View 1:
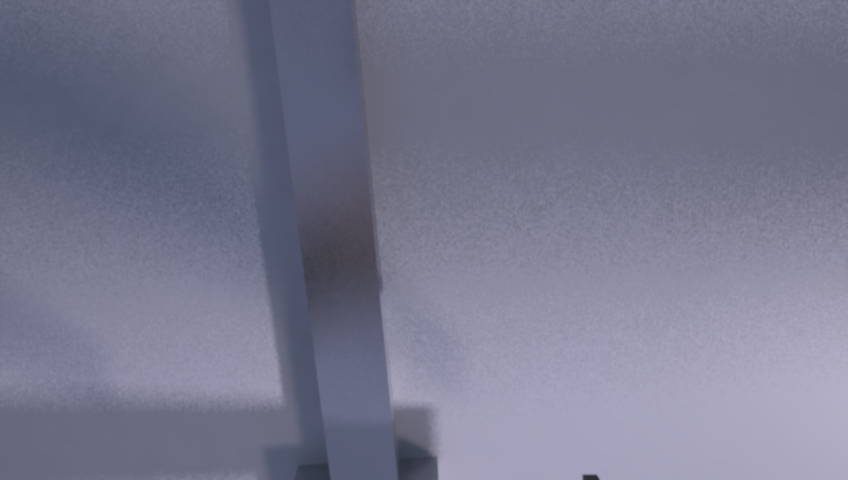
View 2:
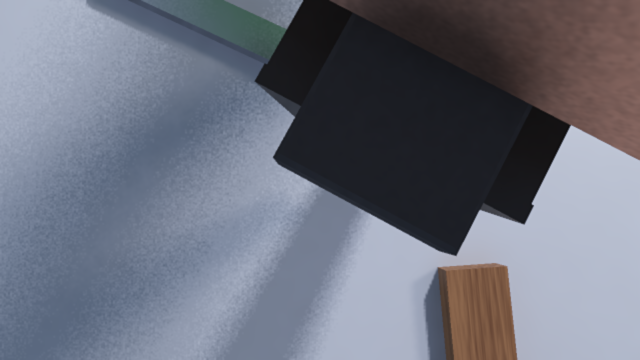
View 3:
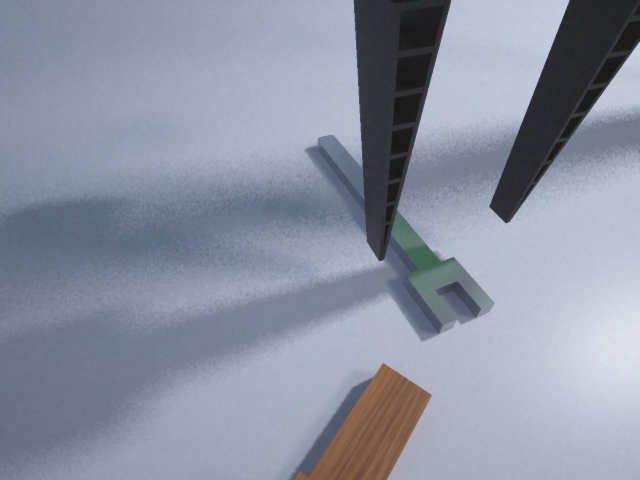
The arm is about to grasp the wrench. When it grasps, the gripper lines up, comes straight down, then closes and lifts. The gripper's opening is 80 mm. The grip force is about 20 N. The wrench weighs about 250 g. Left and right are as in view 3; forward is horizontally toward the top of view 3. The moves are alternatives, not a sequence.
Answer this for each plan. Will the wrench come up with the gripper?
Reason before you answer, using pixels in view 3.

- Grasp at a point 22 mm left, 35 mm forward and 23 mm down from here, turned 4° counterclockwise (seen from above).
Open fingertips: (335, 235) and (436, 202)
Their height above the table: 6 mm
Way in: clear.
The fingers overlap it by 4 mm from their tips.
Width at the pads: 15 mm
Once gripped, the pads press on it head-on.
Weight: about 250 g
Center of mass: (386, 218), 2 mm horizontally from the middle of where it's gripped
The pads can hold that.
Answer: Yes.

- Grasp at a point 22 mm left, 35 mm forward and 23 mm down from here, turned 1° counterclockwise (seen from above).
Open fingertips: (333, 233) and (438, 204)
Their height above the table: 6 mm
Way in: clear.
The fingers overlap it by 4 mm from their tips.
Width at the pads: 15 mm
Once gripped, the pads press on it head-on.
Weight: about 250 g
Center of mass: (386, 218), 2 mm horizontally from the middle of where it's gripped
The pads can hold that.
Answer: Yes.
